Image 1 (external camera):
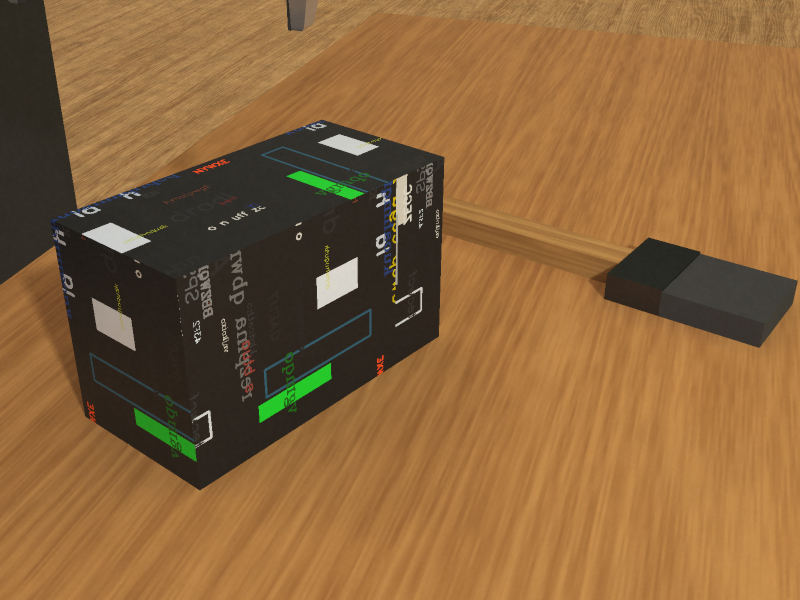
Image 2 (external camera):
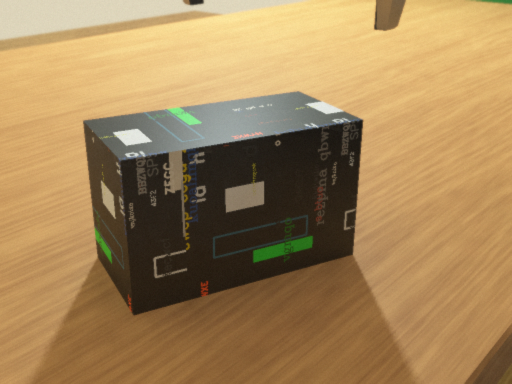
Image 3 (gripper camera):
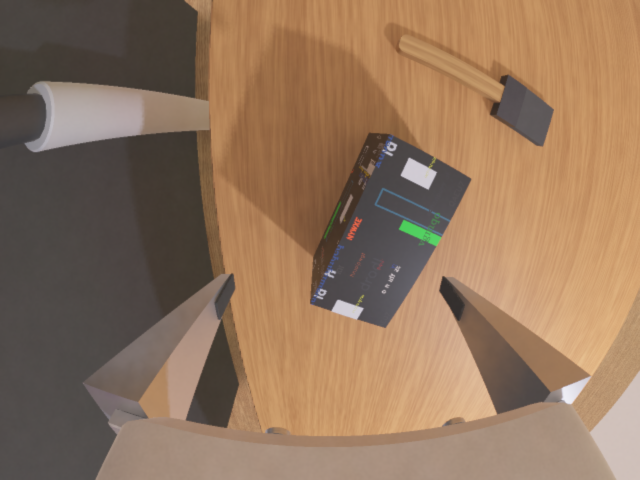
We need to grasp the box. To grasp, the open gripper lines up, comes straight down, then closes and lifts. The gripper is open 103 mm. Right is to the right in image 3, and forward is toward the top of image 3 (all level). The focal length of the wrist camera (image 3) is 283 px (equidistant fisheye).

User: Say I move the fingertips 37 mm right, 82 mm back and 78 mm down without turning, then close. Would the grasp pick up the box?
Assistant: No
